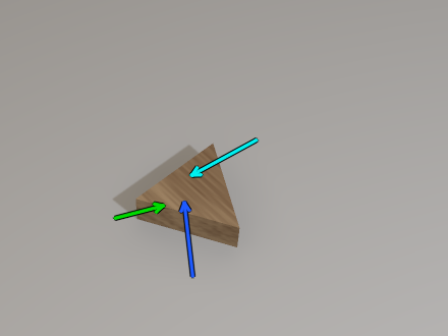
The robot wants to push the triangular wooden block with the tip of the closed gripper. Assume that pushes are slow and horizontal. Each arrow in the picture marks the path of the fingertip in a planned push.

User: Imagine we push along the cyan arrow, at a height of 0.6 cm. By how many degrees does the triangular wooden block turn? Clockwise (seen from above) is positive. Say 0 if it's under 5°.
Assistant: -27
